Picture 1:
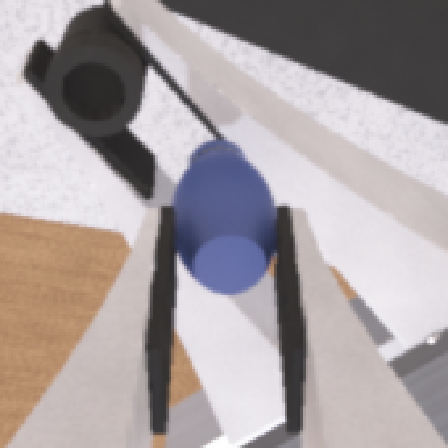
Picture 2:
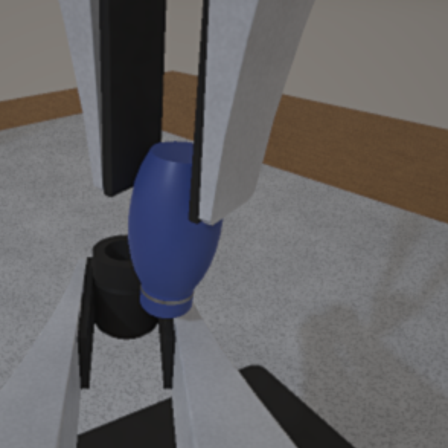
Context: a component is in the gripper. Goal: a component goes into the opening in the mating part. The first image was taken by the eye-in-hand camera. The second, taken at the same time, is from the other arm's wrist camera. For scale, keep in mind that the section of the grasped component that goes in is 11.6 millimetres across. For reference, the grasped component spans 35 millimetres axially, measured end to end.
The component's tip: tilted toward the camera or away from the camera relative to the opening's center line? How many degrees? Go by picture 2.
away, 2°
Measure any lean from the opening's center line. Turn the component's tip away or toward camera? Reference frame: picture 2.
toward
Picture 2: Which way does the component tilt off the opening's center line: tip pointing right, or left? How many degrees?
left, 3°
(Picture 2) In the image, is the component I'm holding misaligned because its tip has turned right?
No
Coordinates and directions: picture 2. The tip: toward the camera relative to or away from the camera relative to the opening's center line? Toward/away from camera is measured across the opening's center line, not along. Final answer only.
toward
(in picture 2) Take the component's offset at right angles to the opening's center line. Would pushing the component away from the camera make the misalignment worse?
No
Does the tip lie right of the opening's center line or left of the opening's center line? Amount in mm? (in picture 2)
right, 9.9 mm
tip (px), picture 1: (217, 164)
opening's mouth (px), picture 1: (93, 92)
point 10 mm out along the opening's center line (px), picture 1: (86, 115)
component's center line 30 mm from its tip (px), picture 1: (227, 249)
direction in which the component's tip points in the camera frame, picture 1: [-0.07, -0.54, 0.84]
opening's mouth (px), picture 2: (126, 250)
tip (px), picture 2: (165, 303)
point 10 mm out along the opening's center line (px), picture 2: (126, 215)
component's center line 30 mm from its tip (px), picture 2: (179, 176)
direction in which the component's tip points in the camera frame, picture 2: [-0.05, 0.83, 0.55]
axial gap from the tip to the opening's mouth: 0.5 mm
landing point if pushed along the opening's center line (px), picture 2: (165, 305)
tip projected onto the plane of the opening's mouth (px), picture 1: (217, 163)
